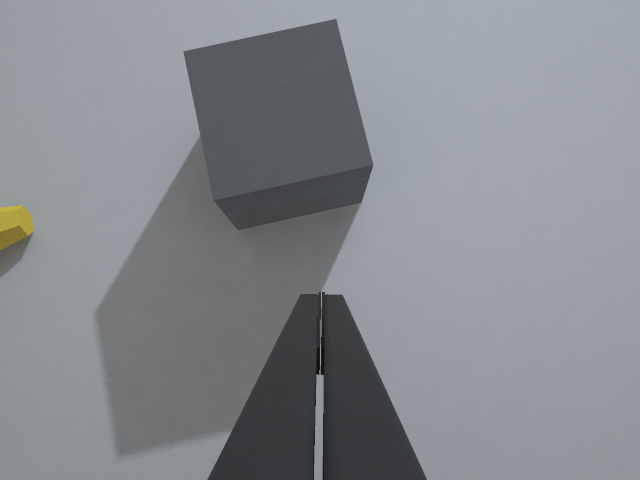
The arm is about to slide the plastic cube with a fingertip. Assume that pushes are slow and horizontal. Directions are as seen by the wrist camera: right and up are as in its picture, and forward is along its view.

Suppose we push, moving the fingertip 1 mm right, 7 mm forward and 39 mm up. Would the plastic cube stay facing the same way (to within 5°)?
No

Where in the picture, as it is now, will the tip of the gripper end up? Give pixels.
[324, 150]

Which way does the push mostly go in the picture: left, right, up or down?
up

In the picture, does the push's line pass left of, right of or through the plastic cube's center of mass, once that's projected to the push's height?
Right of it

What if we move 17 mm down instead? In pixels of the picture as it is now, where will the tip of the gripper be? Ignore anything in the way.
[321, 373]

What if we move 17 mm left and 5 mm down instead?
[252, 324]

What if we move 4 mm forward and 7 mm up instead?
[321, 276]

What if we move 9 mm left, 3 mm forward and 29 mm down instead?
[287, 417]
